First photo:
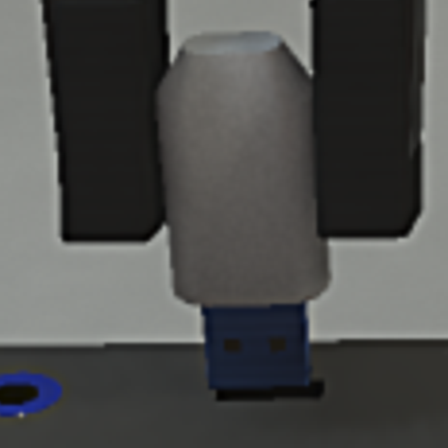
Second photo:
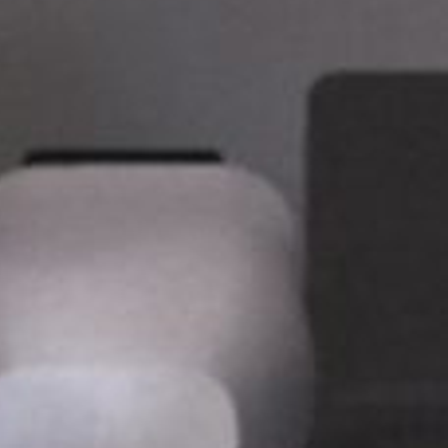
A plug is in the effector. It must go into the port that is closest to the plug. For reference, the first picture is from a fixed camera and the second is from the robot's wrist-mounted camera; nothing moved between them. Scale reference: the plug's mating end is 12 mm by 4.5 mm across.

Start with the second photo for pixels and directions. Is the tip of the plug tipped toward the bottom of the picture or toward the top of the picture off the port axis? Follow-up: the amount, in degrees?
down, 0.2 deg
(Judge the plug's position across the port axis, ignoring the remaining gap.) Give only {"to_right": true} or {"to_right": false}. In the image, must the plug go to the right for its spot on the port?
{"to_right": false}
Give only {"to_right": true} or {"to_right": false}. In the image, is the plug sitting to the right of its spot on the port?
{"to_right": true}
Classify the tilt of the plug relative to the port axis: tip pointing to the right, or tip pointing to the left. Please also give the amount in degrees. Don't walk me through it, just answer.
left, 1.0 deg
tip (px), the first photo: (260, 380)
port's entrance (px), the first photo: (270, 390)
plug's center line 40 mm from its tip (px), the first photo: (233, 67)
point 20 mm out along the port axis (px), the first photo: (260, 235)
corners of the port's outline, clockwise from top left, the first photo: (218, 381), (325, 379), (322, 399), (214, 401)
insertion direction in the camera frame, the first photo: [0.03, 0.91, 0.42]
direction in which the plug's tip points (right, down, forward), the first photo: [0.05, 0.91, 0.42]
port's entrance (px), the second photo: (122, 190)
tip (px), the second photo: (139, 200)
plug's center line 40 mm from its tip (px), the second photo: (106, 412)
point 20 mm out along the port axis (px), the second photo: (100, 276)
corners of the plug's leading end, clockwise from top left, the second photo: (44, 165), (235, 165), (235, 235), (44, 236)
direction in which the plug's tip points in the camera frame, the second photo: [-0.02, -0.04, 1.00]
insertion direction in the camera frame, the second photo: [0.00, -0.05, 1.00]
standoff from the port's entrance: 1 mm
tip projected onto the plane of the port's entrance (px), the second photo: (140, 196)
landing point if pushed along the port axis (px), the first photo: (261, 389)
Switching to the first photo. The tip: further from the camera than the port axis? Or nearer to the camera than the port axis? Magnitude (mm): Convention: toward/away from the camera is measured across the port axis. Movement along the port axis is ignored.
further, 1 mm
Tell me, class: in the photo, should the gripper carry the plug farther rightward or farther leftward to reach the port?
It should carry it farther rightward.
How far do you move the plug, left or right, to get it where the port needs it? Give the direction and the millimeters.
1 mm right
